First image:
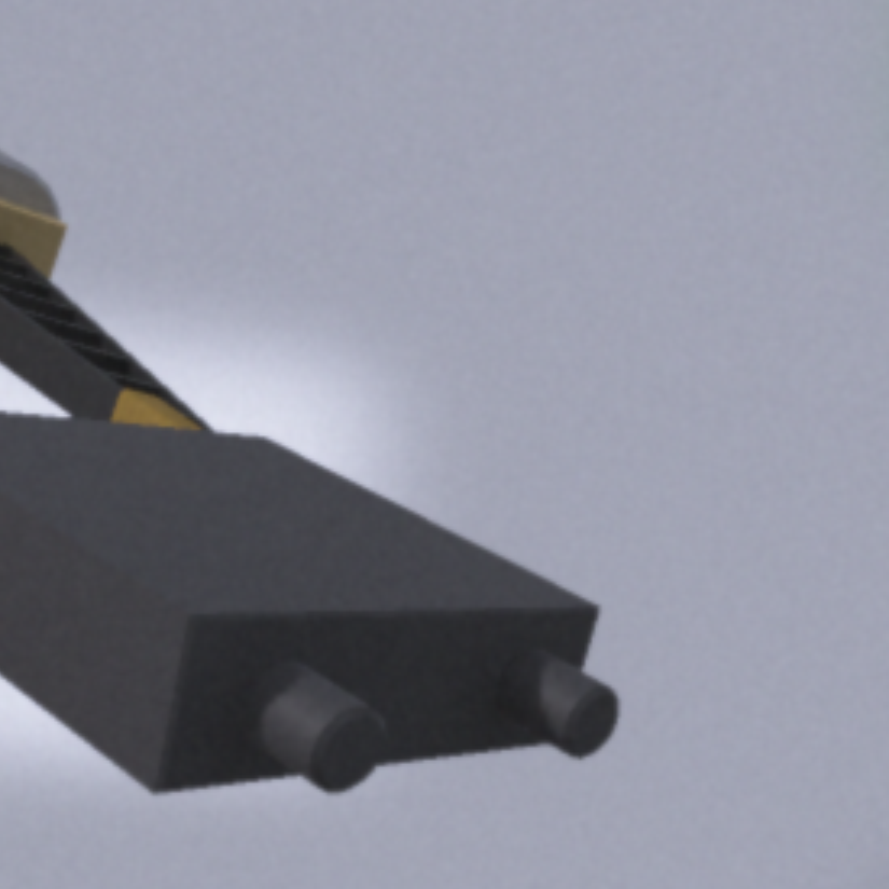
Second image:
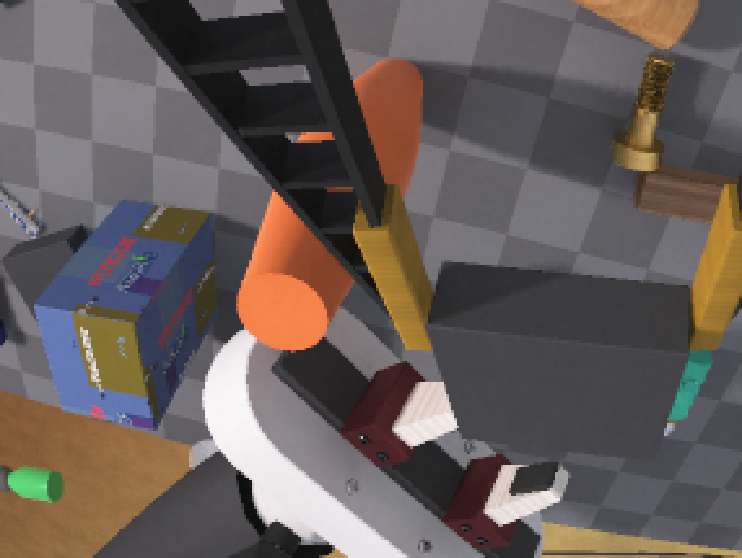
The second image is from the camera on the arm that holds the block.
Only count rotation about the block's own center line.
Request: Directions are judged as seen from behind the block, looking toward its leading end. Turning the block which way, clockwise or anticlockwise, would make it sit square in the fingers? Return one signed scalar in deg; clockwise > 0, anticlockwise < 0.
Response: -7
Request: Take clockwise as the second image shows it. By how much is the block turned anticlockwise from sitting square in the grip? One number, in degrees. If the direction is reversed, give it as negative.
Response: -7
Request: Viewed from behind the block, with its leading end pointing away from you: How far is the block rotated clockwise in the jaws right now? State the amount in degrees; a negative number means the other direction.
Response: 7
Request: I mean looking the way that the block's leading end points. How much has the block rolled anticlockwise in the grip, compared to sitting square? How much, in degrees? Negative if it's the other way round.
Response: -7
